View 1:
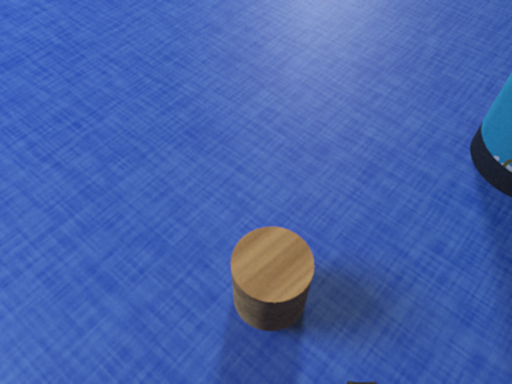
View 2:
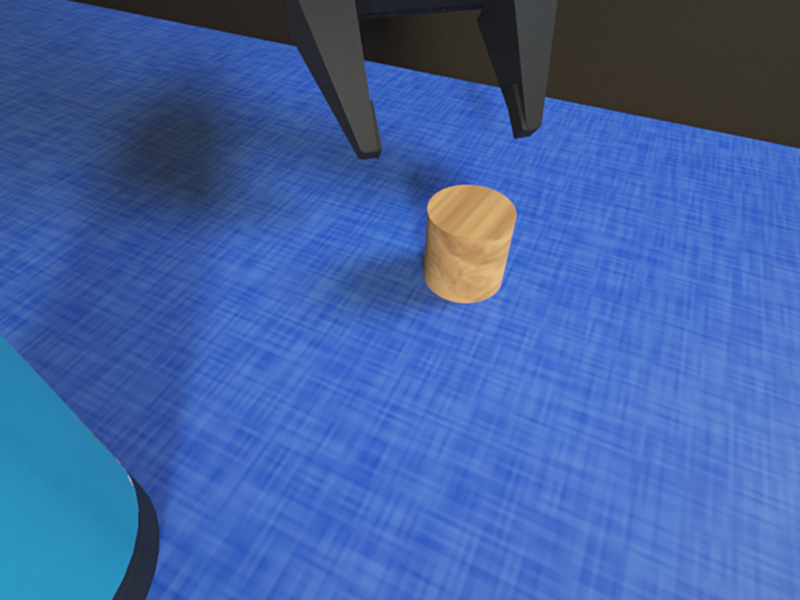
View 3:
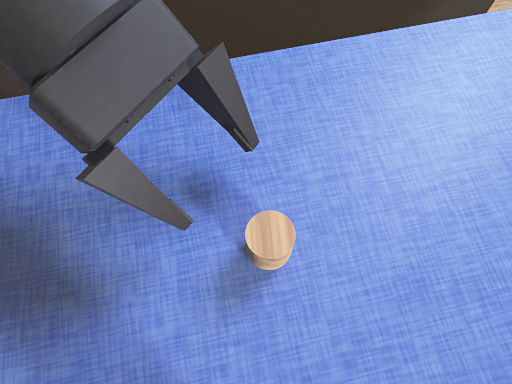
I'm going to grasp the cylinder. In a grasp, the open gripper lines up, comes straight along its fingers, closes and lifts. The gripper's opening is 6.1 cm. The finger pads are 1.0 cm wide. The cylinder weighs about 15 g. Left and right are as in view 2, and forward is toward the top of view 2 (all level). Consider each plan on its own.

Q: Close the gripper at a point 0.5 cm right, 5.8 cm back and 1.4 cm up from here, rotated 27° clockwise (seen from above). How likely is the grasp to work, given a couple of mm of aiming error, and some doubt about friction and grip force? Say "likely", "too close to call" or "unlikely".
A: unlikely

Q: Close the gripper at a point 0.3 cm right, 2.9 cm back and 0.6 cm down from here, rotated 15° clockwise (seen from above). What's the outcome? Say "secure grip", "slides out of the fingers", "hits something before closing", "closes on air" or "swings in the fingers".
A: slides out of the fingers

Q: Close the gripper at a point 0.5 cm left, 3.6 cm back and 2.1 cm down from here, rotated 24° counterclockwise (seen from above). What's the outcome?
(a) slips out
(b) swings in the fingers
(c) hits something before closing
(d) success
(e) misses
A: a

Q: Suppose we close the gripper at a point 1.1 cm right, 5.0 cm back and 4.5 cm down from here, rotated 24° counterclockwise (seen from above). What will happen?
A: A finger hits the table on the way in.

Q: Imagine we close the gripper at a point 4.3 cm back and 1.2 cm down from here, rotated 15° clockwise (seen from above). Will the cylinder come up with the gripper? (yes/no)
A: yes

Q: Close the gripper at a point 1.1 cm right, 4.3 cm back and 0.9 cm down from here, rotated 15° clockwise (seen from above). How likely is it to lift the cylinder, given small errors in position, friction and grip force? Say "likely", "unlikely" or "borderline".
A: likely

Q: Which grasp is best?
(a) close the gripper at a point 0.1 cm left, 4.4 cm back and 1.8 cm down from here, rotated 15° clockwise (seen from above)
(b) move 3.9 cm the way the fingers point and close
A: (a)

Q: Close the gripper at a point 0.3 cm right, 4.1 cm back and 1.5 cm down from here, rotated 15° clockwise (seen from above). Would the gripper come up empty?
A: No
